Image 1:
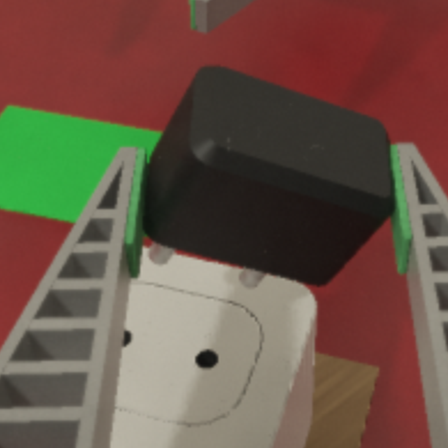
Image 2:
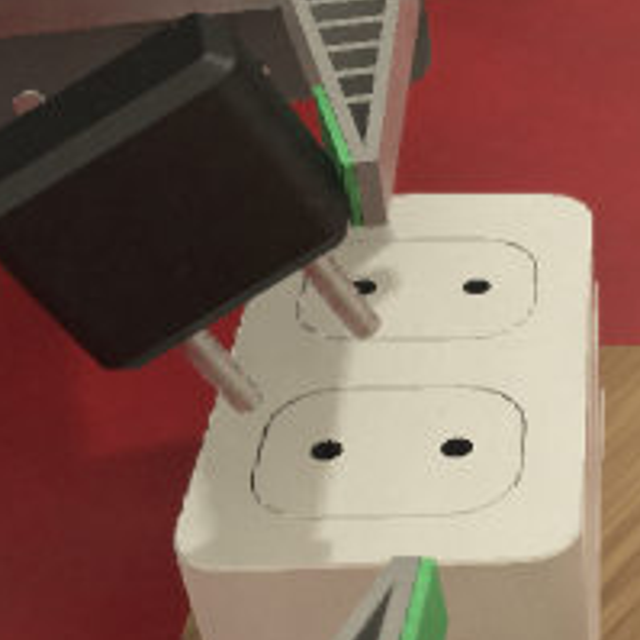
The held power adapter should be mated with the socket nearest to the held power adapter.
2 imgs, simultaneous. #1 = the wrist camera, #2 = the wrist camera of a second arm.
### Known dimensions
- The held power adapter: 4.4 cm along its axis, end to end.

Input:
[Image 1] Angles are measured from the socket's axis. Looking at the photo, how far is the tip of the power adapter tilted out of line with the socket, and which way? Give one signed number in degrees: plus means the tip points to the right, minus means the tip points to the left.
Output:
-24°

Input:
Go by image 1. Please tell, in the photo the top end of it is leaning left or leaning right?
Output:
right

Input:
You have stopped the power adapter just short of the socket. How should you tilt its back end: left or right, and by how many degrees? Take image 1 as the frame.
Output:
Left, 24°

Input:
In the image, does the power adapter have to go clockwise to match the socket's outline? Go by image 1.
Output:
Yes.

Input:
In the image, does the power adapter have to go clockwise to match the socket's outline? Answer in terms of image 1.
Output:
Yes.

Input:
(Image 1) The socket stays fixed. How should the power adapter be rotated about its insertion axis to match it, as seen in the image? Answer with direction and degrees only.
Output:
clockwise 17 degrees

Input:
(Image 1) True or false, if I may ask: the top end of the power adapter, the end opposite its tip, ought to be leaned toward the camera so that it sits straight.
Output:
False

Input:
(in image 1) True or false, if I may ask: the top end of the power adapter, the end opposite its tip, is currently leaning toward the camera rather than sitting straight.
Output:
True

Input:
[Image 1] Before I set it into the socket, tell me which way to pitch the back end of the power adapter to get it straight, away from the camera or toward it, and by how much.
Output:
Away from the camera by 11°

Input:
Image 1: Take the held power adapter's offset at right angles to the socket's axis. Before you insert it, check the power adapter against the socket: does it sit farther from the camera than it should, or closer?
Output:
Farther

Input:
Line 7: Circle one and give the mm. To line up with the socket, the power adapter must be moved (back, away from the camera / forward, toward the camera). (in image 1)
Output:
Forward, toward the camera, 2.9 mm

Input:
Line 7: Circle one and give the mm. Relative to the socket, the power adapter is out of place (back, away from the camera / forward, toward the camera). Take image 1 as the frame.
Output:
Back, away from the camera, 2.9 mm

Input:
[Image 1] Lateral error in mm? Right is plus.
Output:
9.7 mm

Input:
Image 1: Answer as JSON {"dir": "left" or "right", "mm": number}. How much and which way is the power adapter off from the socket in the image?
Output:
{"dir": "right", "mm": 9.7}
